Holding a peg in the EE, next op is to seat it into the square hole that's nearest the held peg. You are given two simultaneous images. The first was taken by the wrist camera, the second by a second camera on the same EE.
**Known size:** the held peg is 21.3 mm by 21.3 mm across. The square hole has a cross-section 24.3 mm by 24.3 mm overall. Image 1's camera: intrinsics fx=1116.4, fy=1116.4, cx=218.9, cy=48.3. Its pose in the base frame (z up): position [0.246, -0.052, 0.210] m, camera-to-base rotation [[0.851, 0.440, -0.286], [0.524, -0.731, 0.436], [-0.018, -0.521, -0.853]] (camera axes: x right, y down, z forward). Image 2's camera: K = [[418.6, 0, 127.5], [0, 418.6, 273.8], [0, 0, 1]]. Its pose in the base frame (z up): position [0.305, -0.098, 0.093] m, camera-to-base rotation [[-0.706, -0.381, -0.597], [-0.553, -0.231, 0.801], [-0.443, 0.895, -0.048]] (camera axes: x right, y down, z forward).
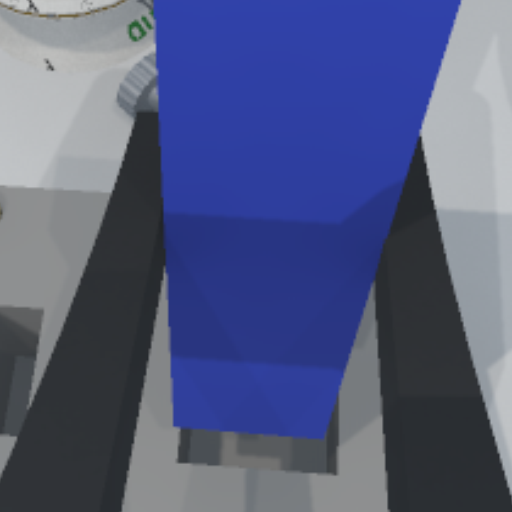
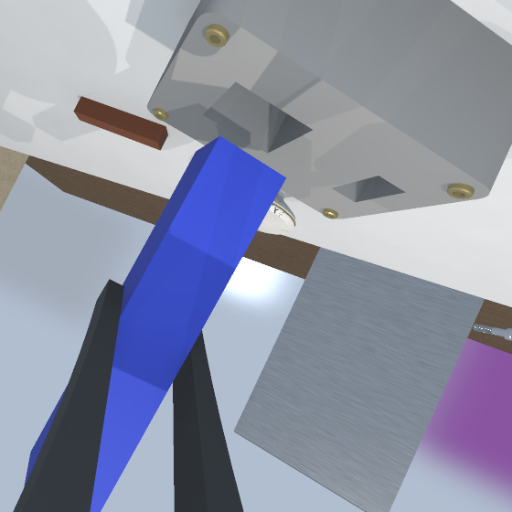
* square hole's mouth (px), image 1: (261, 387)
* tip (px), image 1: (252, 360)
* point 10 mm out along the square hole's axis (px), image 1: (262, 370)
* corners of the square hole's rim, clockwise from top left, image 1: (191, 306), (341, 317), (337, 475), (176, 462)
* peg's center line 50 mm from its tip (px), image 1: (272, 199)
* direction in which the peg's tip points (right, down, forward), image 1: [-0.02, 0.58, 0.81]
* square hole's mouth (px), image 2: (253, 121)
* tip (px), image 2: (237, 163)
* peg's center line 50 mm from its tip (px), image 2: (153, 315)
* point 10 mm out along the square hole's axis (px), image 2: (238, 152)
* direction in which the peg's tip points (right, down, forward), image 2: [0.48, -0.88, -0.02]
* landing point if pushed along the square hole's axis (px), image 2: (256, 125)
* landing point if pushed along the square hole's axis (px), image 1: (252, 383)

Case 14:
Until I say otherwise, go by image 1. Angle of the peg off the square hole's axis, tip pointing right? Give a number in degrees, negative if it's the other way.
-2

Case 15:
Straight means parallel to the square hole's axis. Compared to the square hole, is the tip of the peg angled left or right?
Left.

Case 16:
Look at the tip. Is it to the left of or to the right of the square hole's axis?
left

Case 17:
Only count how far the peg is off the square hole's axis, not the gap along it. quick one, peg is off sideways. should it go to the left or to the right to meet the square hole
to the right

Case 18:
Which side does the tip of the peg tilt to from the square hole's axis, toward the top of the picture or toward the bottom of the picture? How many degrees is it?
down, 4°

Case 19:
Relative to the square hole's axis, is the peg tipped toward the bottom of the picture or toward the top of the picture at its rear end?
up

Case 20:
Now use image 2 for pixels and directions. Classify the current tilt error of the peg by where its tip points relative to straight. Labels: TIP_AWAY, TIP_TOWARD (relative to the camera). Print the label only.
TIP_TOWARD

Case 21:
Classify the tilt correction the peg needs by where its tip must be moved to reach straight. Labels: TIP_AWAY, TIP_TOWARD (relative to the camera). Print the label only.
TIP_AWAY
